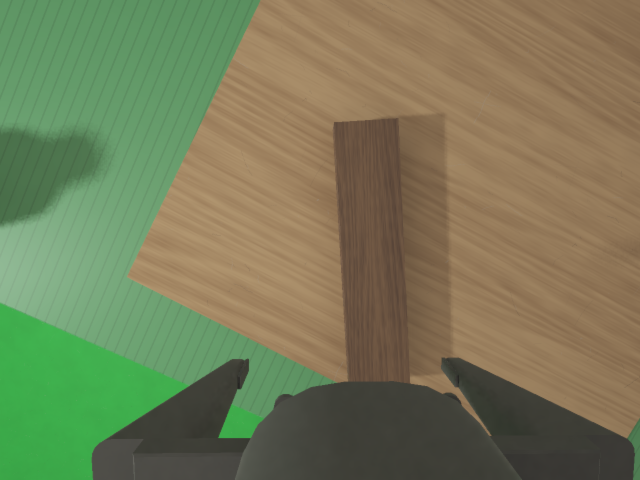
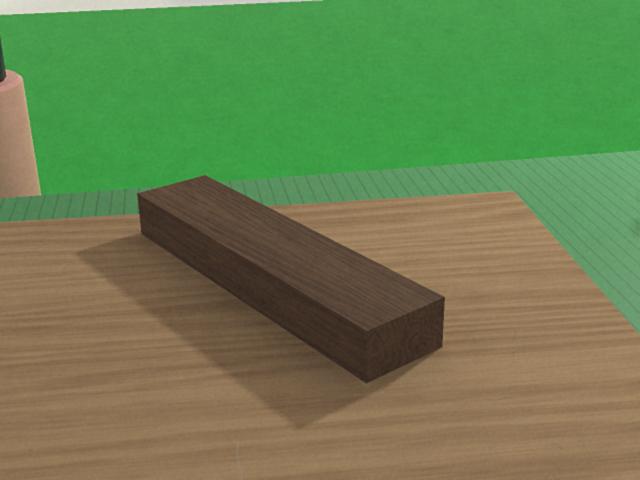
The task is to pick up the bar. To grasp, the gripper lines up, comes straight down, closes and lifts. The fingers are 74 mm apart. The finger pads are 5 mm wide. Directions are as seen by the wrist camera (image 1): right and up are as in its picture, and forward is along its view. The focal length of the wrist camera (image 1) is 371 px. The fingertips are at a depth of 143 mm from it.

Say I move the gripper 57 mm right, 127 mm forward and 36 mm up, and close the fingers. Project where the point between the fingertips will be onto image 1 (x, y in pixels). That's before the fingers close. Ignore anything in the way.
[411, 255]

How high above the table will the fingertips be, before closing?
5 mm

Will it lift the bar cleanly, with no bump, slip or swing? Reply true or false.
false

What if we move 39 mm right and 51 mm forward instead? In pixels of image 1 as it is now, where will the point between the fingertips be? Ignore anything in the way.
[412, 331]

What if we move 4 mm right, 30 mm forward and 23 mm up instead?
[349, 293]

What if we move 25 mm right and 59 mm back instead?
[475, 451]

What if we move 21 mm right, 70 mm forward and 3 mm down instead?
[374, 328]

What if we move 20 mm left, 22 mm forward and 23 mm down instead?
[296, 399]

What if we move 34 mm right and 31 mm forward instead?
[412, 341]

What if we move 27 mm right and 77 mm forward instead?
[382, 320]

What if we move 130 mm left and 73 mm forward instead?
[114, 321]
